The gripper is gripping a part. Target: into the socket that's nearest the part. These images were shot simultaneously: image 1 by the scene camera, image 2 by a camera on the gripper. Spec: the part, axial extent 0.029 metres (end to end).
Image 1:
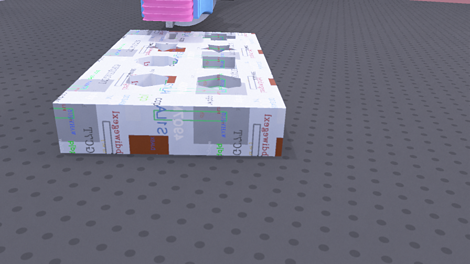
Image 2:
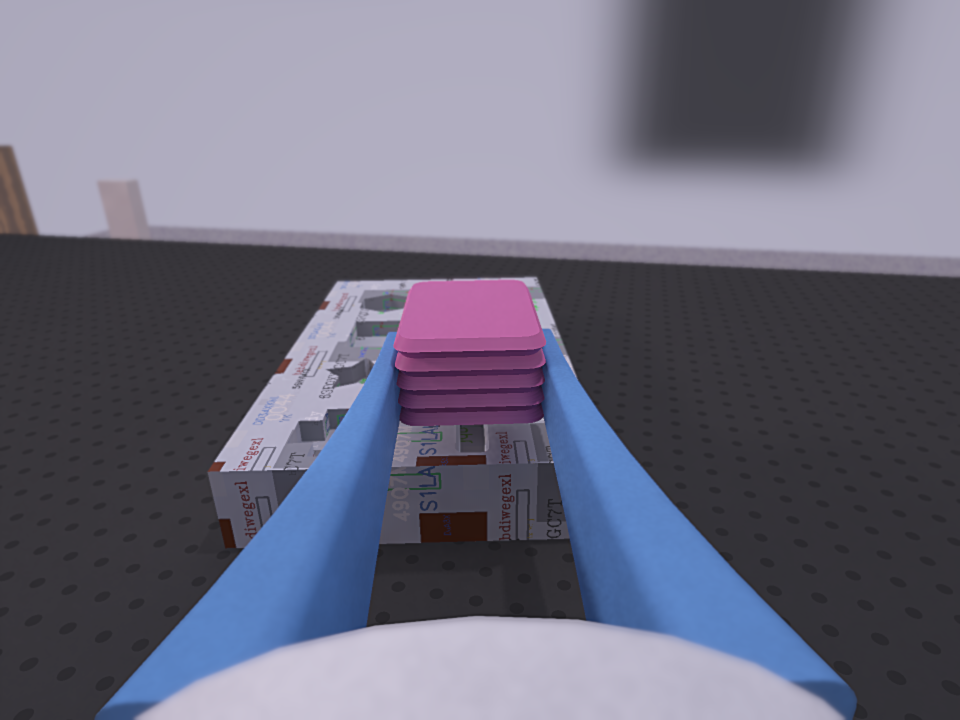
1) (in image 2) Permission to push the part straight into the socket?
Yes. It's lined up and straight, so push it straight in.
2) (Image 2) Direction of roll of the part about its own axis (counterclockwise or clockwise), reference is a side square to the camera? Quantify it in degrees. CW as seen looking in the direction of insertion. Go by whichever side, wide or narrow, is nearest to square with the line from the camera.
0.0 deg
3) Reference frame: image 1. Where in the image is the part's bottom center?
(170, 25)
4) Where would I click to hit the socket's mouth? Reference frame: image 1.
(171, 35)
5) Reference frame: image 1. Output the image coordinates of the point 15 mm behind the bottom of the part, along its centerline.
(170, 5)
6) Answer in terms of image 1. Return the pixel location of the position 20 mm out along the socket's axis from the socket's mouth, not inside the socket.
(170, 9)
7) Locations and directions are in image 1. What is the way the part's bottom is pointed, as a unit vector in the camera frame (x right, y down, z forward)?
[-0.03, 0.91, 0.42]
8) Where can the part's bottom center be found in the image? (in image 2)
(471, 401)
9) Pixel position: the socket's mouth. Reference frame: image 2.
(471, 427)
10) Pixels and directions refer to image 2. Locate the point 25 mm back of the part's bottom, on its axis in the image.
(469, 317)
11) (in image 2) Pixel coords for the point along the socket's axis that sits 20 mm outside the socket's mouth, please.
(470, 363)
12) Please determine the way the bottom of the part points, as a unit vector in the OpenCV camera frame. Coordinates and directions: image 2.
[0.02, 0.92, 0.40]
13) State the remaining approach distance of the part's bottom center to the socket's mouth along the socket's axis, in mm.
8.2 mm
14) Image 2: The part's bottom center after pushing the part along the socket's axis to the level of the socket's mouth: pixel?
(471, 427)
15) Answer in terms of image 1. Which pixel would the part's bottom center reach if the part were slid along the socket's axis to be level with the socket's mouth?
(171, 35)
